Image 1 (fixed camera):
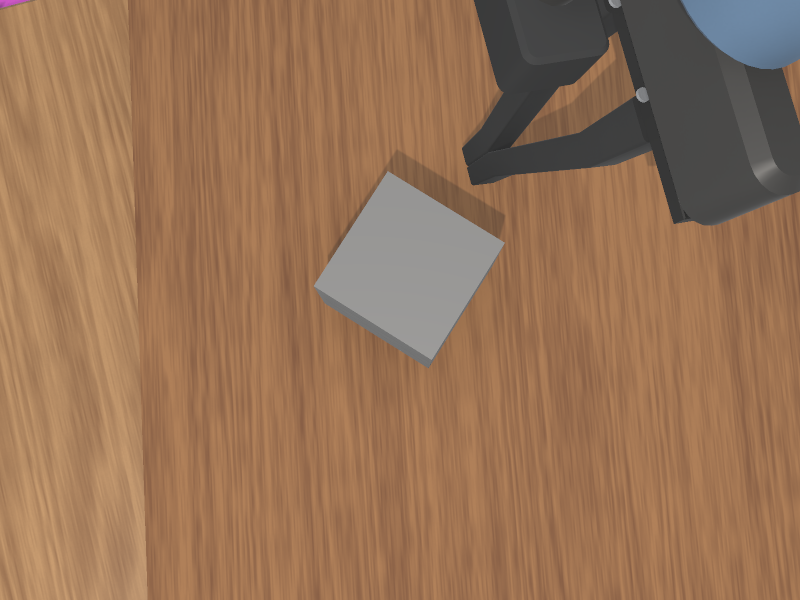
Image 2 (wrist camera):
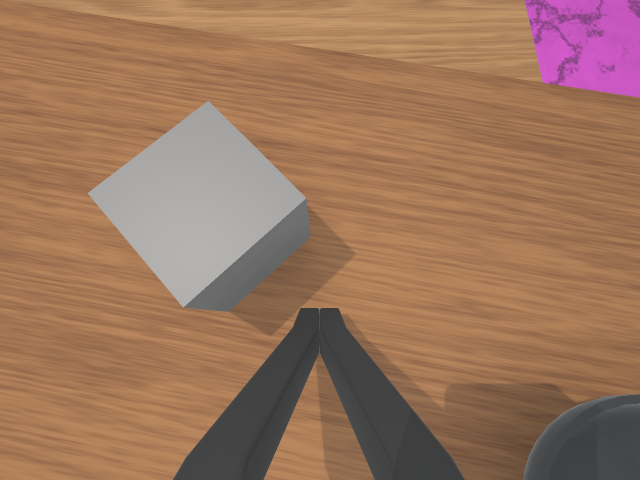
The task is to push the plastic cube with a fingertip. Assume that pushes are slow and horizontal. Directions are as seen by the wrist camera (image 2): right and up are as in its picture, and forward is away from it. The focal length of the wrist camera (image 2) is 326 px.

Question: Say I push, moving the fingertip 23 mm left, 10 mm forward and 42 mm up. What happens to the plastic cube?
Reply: It slides, and turns counterclockwise by about 20° (seen from above).

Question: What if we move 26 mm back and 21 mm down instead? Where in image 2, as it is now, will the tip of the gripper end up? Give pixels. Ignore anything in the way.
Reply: (319, 393)
